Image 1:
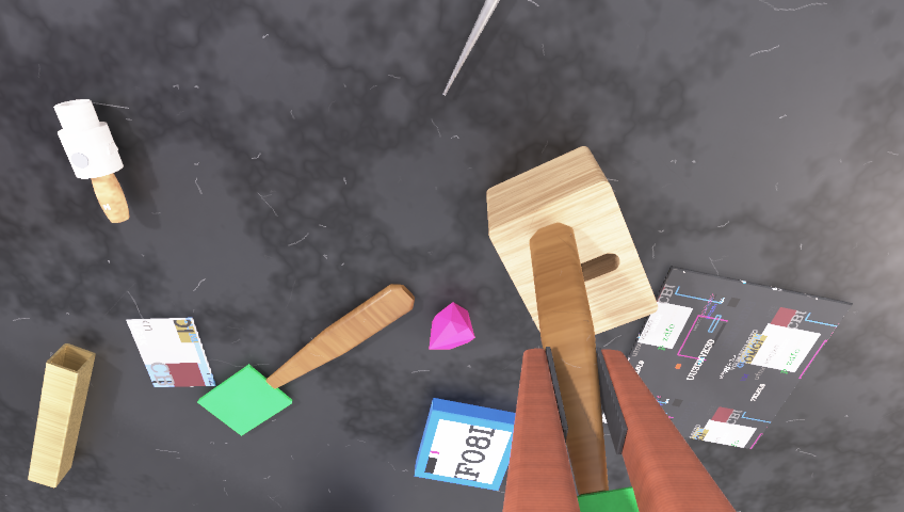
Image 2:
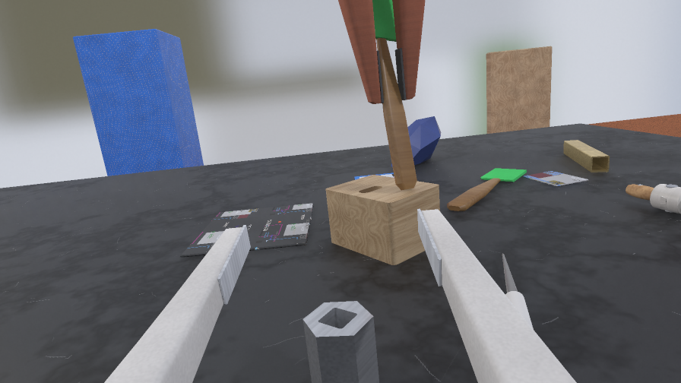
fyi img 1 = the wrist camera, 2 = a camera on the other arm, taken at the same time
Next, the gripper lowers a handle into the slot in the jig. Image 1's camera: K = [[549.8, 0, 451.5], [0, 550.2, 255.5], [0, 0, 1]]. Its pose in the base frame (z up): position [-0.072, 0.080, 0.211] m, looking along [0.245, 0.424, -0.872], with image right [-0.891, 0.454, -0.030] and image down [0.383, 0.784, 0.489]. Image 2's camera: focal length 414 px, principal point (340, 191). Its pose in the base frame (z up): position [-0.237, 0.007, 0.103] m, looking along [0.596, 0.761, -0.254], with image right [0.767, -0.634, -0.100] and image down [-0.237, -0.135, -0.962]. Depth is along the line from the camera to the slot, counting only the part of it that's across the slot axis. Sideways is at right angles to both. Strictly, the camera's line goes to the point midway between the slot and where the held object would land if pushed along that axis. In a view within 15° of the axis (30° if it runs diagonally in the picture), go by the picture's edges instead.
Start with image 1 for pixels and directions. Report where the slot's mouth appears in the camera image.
(596, 267)

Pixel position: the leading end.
(549, 229)

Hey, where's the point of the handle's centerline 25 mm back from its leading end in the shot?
(558, 282)

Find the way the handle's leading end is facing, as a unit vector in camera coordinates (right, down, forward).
[0.01, -0.71, 0.70]

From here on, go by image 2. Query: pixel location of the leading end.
(407, 189)

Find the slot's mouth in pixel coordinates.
(370, 189)

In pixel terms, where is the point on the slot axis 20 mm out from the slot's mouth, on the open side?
(368, 157)

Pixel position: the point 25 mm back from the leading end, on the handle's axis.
(400, 147)

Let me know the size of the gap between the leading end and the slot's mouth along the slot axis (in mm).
1

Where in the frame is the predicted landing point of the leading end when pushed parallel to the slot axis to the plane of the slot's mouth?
(407, 190)

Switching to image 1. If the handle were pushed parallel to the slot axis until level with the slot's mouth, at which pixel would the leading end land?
(549, 227)

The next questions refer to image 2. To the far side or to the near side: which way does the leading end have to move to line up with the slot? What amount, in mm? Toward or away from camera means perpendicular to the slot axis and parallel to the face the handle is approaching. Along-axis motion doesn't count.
9 mm to the far side

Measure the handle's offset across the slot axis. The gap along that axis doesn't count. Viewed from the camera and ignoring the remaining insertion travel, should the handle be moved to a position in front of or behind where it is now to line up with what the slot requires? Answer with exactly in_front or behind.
behind

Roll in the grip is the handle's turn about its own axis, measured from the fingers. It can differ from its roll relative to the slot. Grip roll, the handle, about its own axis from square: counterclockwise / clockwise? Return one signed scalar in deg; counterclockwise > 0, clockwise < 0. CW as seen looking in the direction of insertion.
27

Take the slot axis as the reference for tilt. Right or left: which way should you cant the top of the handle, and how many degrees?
Right, 6 degrees

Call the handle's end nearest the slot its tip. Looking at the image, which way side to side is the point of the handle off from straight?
Right

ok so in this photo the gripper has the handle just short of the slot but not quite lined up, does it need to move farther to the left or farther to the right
farther to the left

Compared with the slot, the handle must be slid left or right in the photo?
Left

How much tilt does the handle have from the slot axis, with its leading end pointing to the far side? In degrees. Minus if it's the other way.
-15

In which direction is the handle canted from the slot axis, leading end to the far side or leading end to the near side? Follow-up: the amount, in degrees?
15° to the near side

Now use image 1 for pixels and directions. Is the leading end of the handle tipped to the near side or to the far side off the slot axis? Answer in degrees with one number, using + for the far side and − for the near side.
-15

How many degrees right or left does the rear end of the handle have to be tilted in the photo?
5° right.

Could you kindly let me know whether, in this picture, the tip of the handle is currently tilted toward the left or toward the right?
The tip is tilted toward the right.
